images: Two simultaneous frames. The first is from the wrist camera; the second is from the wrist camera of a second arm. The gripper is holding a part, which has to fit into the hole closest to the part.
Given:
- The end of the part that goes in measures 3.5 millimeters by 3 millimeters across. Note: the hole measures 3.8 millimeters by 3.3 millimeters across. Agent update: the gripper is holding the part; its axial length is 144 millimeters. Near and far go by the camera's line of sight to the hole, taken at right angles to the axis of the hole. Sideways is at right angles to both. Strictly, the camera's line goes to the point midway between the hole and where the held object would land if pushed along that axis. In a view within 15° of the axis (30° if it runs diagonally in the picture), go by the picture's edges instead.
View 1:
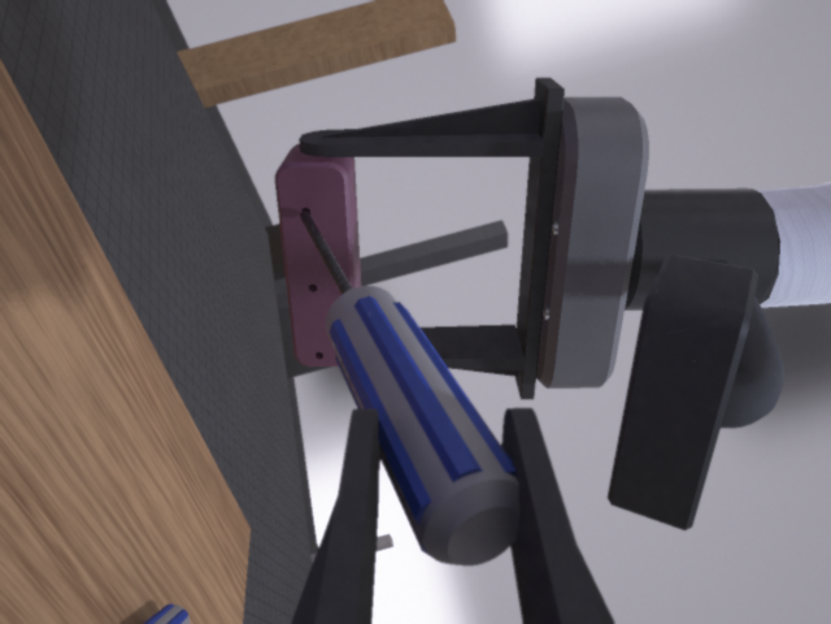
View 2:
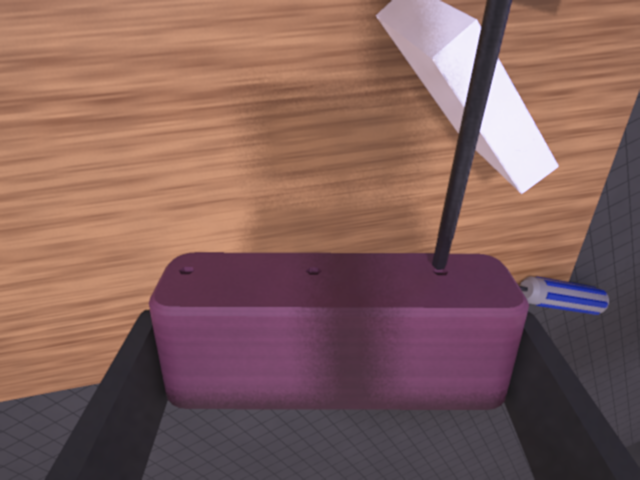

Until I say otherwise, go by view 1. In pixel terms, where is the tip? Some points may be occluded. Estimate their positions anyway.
(304, 215)
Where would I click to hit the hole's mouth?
(305, 212)
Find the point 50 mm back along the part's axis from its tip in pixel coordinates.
(340, 279)
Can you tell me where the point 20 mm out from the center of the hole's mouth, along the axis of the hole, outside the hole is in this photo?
(296, 233)
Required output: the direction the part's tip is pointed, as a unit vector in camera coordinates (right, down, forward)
[-0.34, -0.48, 0.80]
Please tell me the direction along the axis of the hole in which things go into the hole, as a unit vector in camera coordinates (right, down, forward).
[0.00, -0.48, 0.88]
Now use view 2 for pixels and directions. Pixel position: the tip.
(439, 265)
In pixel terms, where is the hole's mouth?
(440, 271)
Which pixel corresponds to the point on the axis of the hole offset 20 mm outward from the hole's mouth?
(452, 191)
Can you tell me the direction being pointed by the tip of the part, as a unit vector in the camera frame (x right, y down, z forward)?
[0.04, 0.66, 0.75]
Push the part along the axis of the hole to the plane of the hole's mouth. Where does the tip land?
(438, 271)
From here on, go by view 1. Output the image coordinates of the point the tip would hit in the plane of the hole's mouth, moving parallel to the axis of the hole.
(305, 213)
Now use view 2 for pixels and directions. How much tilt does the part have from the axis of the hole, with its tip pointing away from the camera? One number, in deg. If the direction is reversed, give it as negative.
20
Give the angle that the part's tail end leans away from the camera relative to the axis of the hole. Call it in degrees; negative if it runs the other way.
-20
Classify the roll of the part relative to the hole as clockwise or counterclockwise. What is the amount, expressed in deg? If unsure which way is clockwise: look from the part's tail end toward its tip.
Can't tell exactly from this view: somewhere between 19° clockwise and 12° counterclockwise. A closer look or another angle would help.
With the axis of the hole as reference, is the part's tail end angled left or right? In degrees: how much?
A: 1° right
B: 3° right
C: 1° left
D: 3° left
B
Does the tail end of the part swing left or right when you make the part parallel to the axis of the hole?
Left
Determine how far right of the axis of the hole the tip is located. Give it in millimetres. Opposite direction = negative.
0
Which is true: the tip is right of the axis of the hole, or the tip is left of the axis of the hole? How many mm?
0 mm
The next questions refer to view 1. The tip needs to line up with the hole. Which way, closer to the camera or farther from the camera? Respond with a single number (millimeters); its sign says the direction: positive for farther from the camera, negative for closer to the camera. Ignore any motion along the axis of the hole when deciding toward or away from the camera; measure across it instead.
-1
